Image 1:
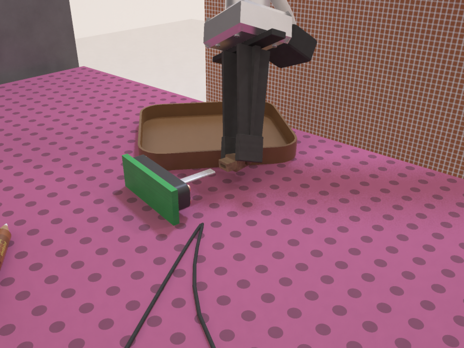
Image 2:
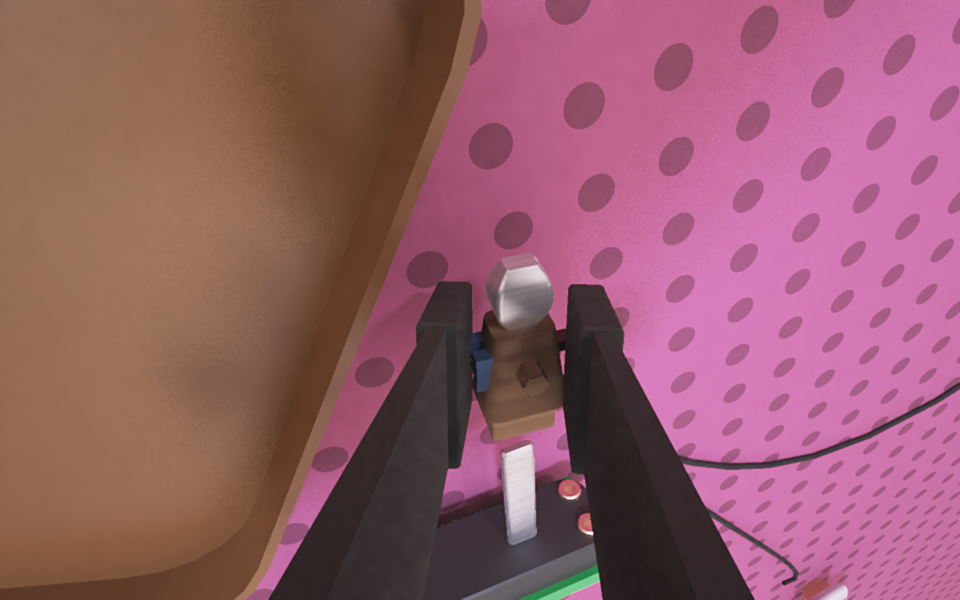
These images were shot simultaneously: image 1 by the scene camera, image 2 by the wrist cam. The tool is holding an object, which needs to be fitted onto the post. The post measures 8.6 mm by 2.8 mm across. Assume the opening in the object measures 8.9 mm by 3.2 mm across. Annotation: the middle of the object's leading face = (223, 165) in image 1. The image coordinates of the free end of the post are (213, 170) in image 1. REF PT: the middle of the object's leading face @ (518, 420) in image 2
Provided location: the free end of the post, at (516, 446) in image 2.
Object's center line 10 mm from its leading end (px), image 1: (231, 163)
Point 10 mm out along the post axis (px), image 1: (221, 167)
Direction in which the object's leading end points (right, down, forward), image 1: [-0.80, 0.28, -0.53]
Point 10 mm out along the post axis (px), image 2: (515, 419)
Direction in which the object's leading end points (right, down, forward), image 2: [0.04, 0.79, 0.61]
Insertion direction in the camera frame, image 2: [0.08, 0.78, 0.62]
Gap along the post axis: 11.5 mm
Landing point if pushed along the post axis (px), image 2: (520, 451)
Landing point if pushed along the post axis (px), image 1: (213, 169)
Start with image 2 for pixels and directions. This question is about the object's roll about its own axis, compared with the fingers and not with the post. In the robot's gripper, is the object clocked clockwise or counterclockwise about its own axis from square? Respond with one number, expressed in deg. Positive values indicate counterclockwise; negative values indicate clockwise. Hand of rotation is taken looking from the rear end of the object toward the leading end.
20
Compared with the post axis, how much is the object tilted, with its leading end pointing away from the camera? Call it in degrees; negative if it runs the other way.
-1
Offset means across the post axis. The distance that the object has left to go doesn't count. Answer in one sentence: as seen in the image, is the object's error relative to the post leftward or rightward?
Its error is rightward.
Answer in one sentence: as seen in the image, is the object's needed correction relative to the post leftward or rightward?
Its needed correction is leftward.
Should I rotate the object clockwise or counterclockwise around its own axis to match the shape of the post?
Counterclockwise
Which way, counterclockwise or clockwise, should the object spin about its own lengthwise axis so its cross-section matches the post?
Counterclockwise
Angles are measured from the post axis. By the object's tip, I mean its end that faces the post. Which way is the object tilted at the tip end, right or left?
Left
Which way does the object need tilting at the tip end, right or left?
Right
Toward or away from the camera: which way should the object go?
Away from the camera
